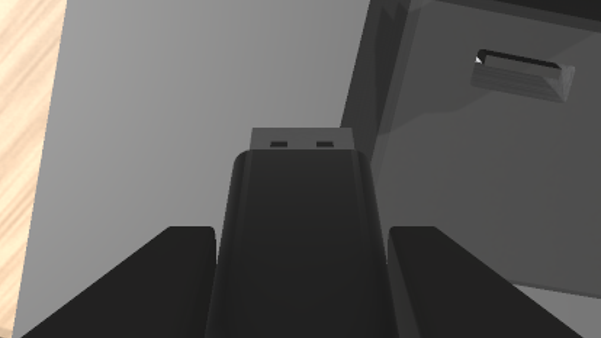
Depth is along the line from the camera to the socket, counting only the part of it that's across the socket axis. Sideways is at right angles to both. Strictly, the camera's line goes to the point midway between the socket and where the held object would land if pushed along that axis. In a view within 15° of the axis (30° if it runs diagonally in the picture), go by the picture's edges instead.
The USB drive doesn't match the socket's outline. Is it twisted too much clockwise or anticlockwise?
anticlockwise

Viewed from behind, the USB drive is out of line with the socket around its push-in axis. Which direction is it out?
Counterclockwise

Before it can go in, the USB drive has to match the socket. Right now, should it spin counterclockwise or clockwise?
clockwise

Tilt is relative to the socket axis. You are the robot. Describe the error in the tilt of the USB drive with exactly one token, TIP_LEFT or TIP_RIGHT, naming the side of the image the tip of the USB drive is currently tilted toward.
TIP_RIGHT

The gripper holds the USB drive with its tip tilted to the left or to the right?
The tip is tilted to the right.

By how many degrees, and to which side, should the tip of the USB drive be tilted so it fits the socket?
3° to the left

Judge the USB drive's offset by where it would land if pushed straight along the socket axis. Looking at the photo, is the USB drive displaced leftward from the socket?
Yes

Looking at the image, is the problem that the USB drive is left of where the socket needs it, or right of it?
It's left of it.

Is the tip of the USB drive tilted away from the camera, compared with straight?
Yes

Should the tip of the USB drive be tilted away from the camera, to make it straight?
No

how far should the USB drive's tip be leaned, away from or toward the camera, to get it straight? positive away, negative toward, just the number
-2°
